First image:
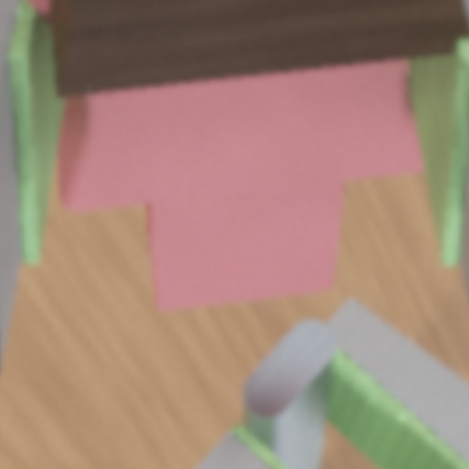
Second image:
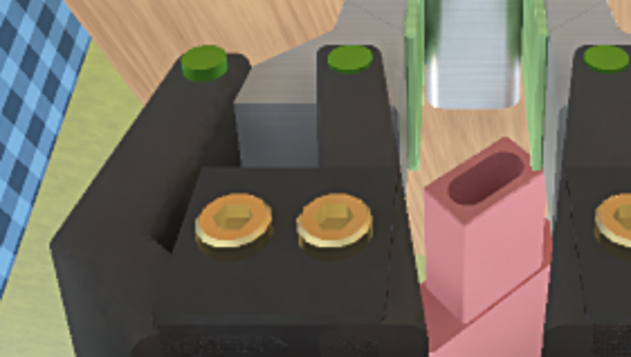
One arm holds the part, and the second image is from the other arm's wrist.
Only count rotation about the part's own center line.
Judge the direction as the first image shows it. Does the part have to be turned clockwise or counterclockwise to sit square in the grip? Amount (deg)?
8° clockwise
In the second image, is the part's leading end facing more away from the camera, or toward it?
Toward
